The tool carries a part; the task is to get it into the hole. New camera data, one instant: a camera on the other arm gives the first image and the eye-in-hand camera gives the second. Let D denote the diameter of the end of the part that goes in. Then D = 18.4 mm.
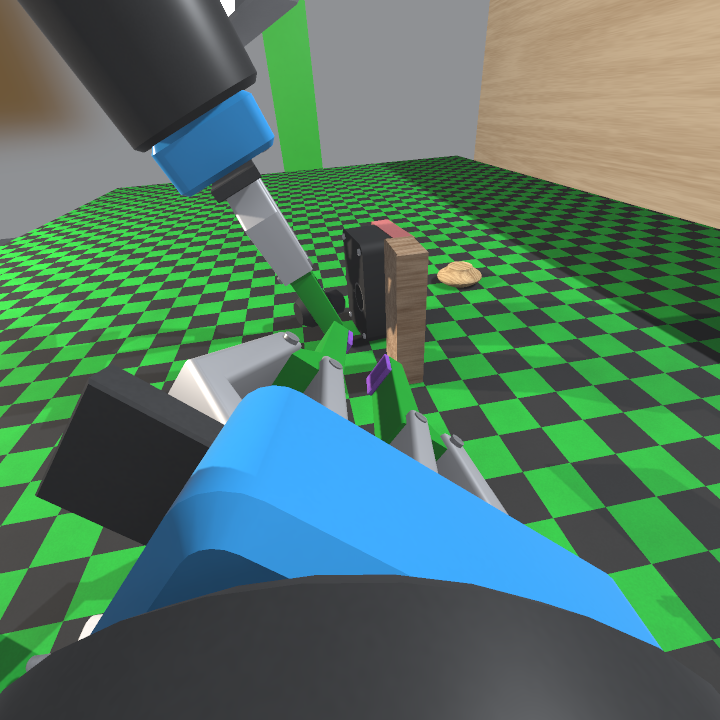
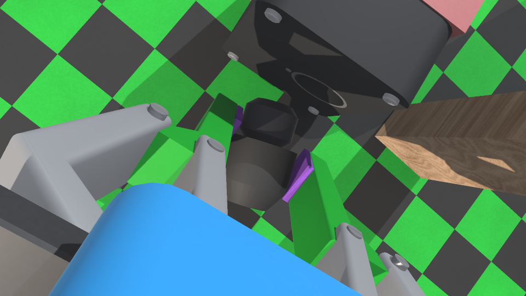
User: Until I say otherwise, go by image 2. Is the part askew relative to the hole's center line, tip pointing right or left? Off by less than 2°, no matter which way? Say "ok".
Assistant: Left

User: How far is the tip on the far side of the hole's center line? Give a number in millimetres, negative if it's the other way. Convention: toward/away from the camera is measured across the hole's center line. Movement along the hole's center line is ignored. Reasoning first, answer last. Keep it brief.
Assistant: Image 2: tip at (274, 103), hole at (318, 90)
Image 1: tip at (341, 300), hole at (359, 297)
Let g be the gap along the axis, d the offset away from image 2's camera, and s the offset to the right in image 2
s ≈ -10.3 mm
In image 2 it looks 11.4 mm out along the axis: 0.97 g + 0.25 d + 0.01 s = 11.4
In image 1 it looks -0.2 mm across the axis (down is positive): 0.97 d + 0.25 s = -0.2
Solving: g = 11.2 mm, d = 2.4 mm
So: 2.4

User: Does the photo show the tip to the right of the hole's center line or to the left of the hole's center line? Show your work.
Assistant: Tip at (274, 103), hole at (318, 90)
Gap along the axis ≈ 11.3 mm
Pushed straight in, it lands at (291, 75)
Its miss has a component of 30.4 px left
Scale that way ≈ 2.97 px/mm
Offset = 30.4 / 2.97 = 10.2 mm
So: Left
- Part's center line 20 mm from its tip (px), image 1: (317, 307)
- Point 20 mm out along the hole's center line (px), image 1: (332, 302)
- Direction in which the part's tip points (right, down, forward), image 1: [0.85, -0.34, 0.40]
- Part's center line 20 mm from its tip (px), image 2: (257, 160)
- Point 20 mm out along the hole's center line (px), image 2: (287, 141)
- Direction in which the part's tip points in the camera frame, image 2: [0.30, -0.95, 0.04]
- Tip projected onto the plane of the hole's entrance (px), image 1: (355, 297)

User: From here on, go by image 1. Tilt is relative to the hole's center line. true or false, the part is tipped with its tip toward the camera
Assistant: false

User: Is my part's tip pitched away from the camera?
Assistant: Yes.
